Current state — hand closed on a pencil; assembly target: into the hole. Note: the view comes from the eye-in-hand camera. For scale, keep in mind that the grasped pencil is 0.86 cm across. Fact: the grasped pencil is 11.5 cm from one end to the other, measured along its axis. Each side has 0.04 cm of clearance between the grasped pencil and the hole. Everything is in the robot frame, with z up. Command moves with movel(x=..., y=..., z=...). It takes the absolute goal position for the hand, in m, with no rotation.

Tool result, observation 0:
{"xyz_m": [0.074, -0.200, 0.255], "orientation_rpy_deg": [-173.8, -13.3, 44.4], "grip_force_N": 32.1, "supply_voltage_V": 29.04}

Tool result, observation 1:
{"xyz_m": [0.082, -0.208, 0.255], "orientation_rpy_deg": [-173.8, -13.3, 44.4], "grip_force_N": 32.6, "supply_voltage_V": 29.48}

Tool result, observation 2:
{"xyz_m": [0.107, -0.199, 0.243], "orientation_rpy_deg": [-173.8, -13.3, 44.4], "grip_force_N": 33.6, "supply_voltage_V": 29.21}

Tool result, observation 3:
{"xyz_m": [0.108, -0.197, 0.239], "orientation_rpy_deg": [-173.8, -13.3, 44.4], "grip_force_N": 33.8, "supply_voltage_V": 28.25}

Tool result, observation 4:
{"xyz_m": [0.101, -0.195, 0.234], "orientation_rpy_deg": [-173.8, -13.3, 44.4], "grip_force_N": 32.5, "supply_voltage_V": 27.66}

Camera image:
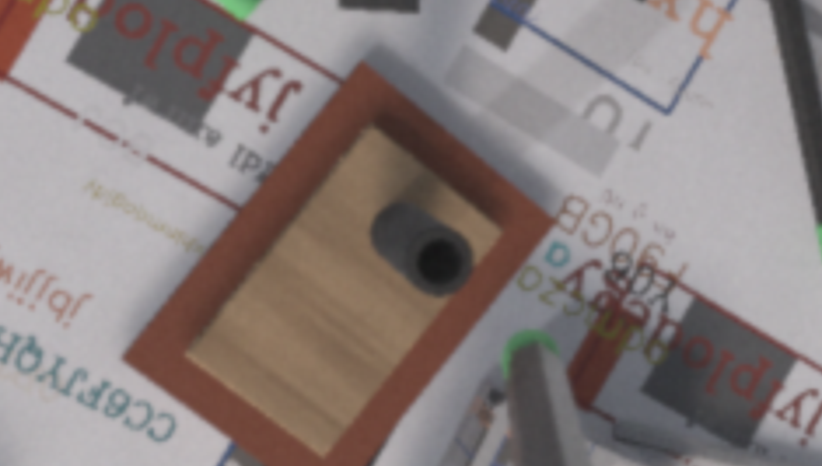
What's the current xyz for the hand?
[0.101, -0.195, 0.234]
